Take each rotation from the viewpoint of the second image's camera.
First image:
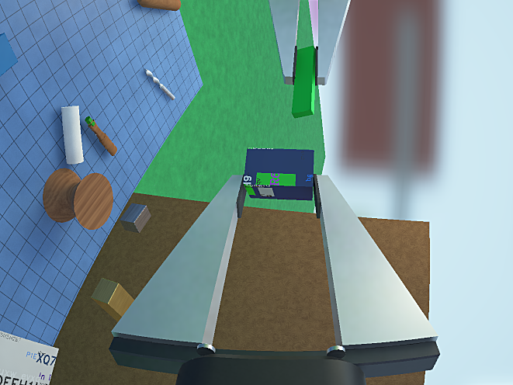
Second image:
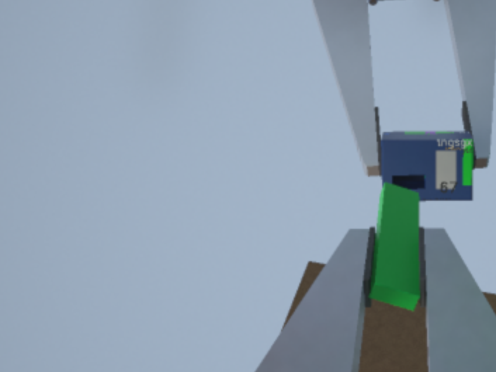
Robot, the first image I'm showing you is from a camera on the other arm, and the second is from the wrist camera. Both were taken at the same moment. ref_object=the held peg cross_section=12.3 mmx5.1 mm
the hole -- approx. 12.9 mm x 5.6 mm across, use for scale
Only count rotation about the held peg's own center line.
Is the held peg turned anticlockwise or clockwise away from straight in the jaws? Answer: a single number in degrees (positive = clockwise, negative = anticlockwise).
20
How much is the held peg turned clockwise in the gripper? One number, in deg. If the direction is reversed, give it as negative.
20
